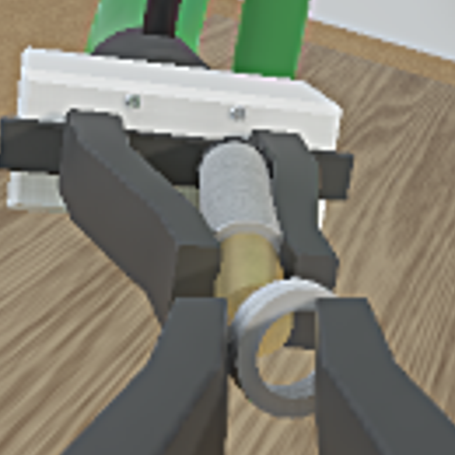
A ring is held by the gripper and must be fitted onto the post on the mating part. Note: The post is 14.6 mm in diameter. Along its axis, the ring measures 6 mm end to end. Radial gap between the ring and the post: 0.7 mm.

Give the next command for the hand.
Tilt the ring's tail end 18° to the left, pivoting on its leading end. Shift the ring 5 mm to the left. Then guide it straight on.
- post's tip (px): [254, 321]
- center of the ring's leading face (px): [286, 342]
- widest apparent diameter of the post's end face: 77 px
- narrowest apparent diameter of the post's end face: 71 px
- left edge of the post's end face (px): [216, 328]
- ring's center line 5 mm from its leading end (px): [297, 351]
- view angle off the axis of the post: 23°
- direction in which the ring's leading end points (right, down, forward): [-0.37, -0.14, 0.92]
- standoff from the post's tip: 13 mm
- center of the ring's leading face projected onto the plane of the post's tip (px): [280, 314]
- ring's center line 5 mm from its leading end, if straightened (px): [289, 354]
